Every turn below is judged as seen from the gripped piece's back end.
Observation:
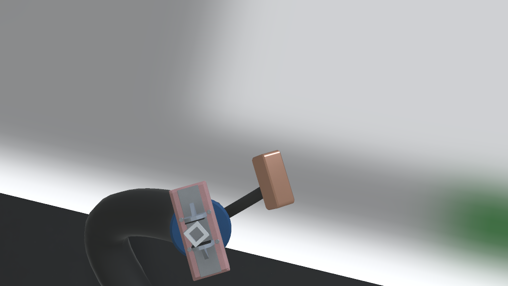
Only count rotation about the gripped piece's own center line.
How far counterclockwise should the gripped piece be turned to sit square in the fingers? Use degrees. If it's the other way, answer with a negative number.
26
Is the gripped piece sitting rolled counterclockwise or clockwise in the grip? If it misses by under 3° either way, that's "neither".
clockwise
